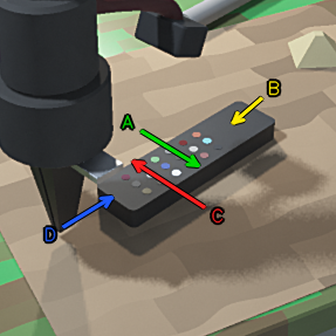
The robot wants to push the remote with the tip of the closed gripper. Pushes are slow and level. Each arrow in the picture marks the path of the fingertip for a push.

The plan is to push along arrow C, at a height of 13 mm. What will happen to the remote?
It slides, and turns clockwise by about 30° (seen from above).

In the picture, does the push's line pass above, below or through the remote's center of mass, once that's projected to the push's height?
Below it

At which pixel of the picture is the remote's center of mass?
[189, 159]

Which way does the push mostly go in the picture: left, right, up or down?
left

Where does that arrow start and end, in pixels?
From [203, 206] to [133, 161]
